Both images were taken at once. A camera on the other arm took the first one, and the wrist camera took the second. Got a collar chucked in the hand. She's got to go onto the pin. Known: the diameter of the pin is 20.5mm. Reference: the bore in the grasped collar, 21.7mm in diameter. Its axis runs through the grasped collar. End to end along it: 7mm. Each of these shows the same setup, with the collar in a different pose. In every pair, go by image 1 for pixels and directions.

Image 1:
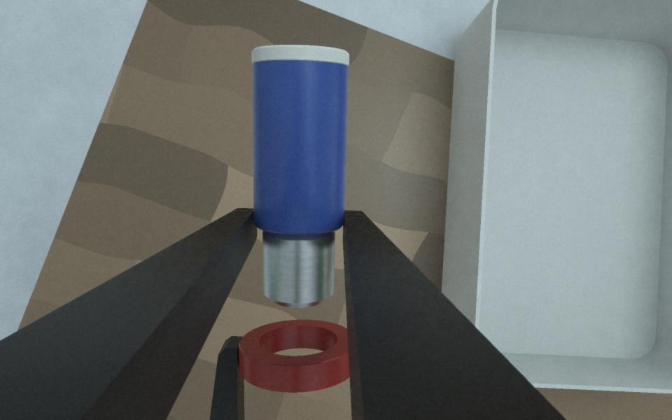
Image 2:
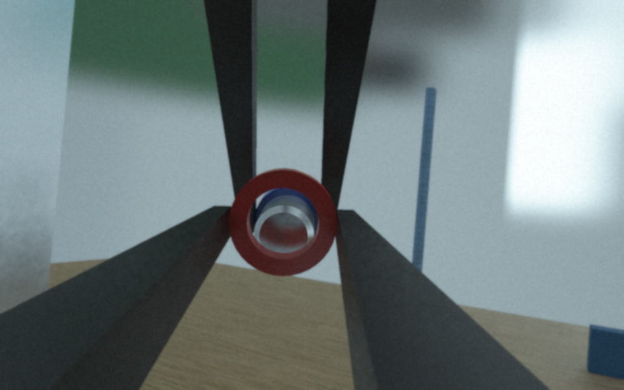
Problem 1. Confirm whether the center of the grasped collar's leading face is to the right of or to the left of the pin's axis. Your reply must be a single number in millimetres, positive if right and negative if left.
0.1
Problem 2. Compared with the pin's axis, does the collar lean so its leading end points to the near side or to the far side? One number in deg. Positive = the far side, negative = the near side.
4
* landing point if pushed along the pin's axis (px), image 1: (298, 307)

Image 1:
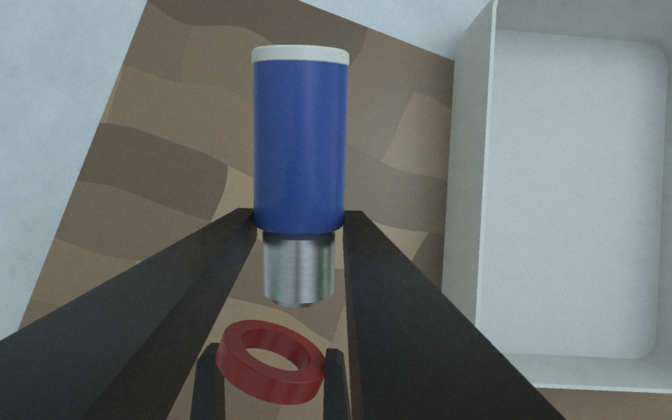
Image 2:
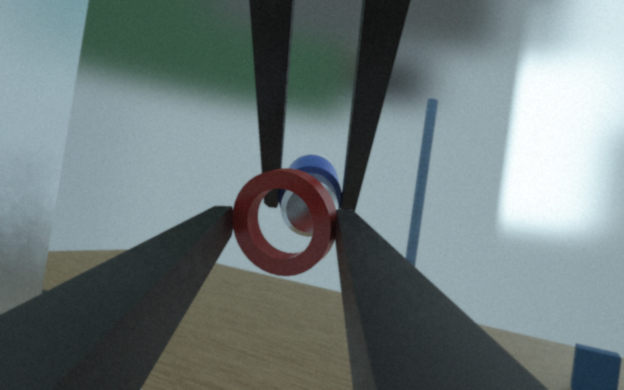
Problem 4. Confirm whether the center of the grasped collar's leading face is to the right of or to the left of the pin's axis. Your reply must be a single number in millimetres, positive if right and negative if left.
-6.2
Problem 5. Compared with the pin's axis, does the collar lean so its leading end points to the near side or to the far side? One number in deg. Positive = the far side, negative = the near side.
-2
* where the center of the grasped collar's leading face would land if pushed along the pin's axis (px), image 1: (276, 296)
